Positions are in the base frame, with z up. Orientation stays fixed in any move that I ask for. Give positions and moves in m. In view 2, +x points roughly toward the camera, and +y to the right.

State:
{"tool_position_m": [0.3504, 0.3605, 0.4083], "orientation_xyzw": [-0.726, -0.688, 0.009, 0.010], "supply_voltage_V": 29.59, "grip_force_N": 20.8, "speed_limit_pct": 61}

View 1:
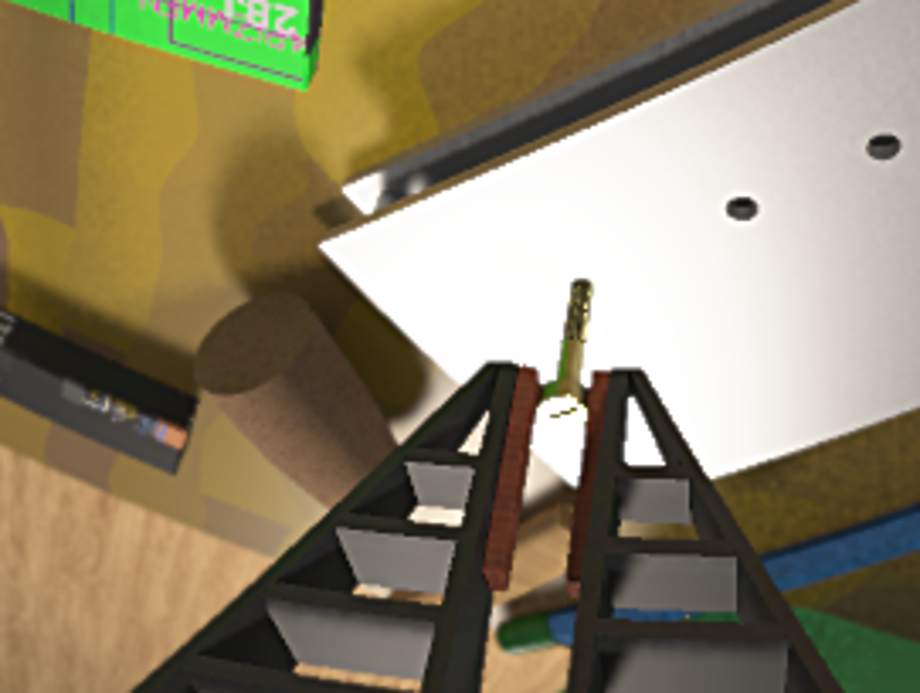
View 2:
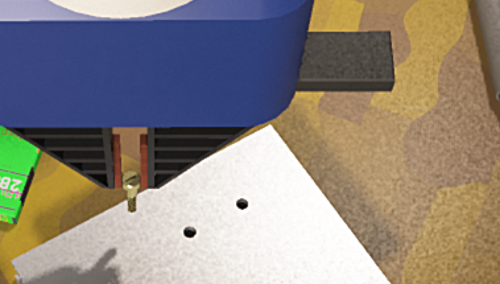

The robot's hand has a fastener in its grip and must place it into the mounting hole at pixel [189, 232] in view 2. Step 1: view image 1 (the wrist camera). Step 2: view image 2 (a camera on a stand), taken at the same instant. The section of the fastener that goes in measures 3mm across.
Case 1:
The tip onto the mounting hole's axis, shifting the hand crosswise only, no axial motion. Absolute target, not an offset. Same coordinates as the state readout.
[0.3521, 0.3787, 0.4083]
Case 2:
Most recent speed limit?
61%
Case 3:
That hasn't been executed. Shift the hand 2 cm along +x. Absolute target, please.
[0.3704, 0.3605, 0.4083]
